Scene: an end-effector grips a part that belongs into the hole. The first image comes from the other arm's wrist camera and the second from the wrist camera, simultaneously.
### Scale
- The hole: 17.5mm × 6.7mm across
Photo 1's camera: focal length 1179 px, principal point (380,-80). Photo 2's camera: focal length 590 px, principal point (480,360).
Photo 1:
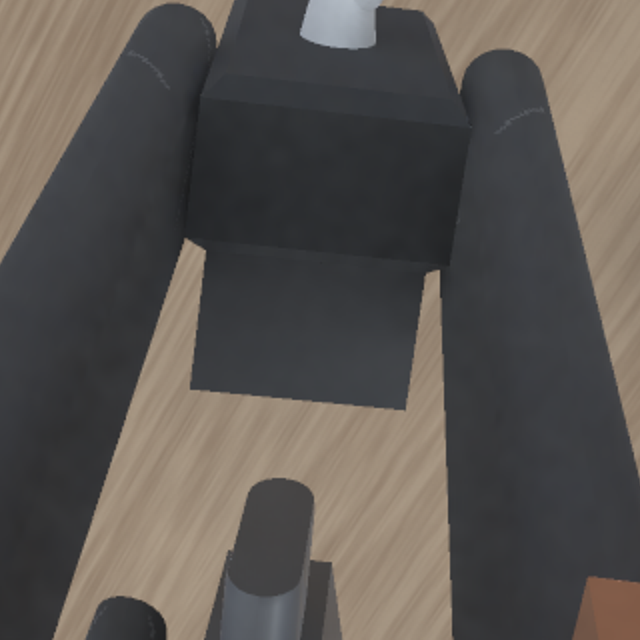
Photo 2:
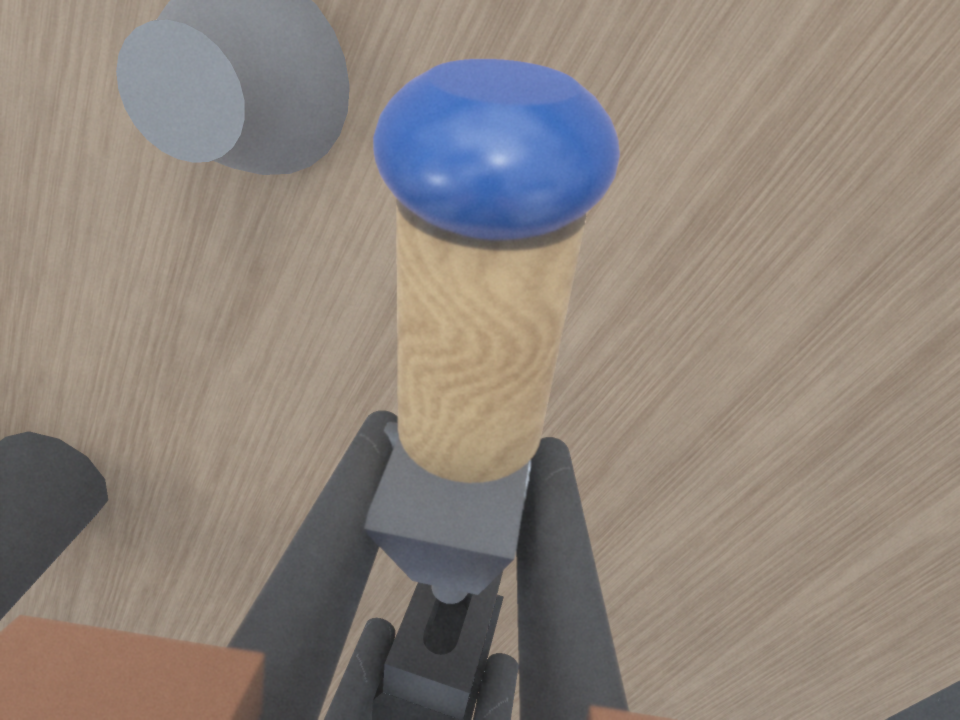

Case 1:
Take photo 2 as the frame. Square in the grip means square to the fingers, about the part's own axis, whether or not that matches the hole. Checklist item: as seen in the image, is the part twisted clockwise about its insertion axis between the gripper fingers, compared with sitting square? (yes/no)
Yes
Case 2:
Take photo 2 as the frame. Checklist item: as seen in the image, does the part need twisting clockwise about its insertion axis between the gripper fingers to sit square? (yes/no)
No
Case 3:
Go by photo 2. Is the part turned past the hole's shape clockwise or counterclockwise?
counterclockwise
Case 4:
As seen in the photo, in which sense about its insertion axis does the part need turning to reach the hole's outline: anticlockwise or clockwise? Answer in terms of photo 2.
clockwise
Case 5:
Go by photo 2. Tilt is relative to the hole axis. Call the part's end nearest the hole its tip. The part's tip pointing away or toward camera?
away
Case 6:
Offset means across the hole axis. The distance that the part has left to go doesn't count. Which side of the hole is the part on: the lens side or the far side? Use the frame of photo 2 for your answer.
the lens side
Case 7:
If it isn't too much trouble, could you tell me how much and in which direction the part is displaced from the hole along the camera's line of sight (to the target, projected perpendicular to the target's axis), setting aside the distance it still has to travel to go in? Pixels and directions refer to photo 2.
2 mm toward the camera
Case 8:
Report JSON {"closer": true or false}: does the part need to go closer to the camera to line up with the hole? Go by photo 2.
{"closer": false}
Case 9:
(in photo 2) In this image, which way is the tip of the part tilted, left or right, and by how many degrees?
Right, 2.2 degrees
